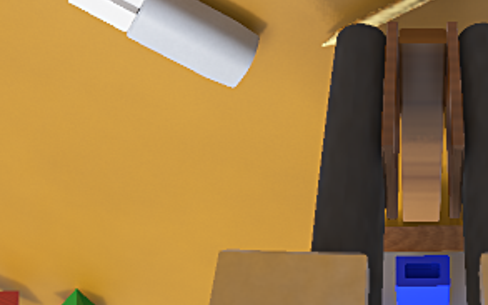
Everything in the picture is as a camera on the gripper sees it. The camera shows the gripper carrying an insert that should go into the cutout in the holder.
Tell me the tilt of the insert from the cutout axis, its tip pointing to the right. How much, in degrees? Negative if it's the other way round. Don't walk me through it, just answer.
-1
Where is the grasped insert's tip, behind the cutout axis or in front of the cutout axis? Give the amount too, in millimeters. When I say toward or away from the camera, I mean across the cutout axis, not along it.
6 mm behind
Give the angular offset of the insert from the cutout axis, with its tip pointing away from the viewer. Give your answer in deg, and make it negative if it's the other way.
-1
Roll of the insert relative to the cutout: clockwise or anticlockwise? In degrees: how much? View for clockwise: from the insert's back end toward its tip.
0°
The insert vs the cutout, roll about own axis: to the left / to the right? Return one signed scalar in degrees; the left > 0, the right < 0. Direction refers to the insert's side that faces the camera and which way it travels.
0
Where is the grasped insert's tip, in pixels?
[421, 214]
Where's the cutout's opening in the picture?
[422, 270]
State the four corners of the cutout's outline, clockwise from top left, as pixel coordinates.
[404, 263], [440, 262], [441, 278], [404, 278]
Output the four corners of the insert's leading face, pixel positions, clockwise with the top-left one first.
[402, 207], [439, 207], [439, 221], [402, 221]
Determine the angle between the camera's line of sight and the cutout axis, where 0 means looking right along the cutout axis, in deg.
30
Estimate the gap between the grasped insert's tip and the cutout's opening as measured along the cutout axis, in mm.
16
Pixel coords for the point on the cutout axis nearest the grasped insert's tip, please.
[422, 237]
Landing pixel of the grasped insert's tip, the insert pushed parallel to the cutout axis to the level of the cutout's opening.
[421, 248]
